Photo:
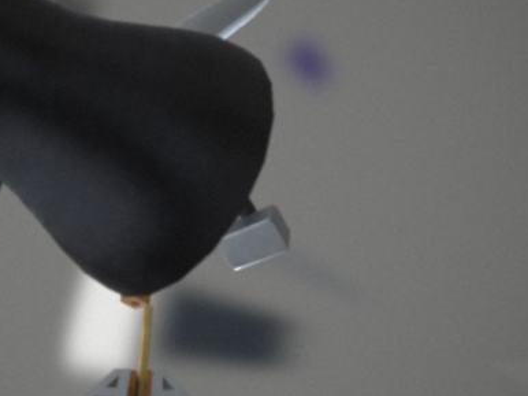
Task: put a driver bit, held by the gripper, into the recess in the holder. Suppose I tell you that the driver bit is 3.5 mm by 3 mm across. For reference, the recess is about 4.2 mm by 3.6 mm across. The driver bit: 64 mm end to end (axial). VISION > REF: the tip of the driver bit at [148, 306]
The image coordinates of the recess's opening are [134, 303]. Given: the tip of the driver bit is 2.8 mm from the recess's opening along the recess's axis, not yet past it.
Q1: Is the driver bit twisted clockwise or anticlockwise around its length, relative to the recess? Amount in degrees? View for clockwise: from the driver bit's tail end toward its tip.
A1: Can't tell exactly from this view: probably between 24° clockwise and 48° anticlockwise. A closer look or another angle would help.

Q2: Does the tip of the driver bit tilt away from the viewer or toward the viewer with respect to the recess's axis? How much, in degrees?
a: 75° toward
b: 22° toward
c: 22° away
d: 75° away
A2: c

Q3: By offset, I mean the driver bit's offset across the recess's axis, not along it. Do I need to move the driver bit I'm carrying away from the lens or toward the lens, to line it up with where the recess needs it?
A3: I need to move it away from the lens.

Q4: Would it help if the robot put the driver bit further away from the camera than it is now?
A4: Yes

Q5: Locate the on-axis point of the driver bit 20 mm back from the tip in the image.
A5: [145, 345]

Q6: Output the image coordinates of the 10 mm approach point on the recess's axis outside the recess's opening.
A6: [132, 325]

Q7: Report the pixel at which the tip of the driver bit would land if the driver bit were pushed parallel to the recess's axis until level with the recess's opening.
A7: [149, 300]

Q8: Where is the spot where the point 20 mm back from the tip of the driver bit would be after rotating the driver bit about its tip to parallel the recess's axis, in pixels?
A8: [144, 354]
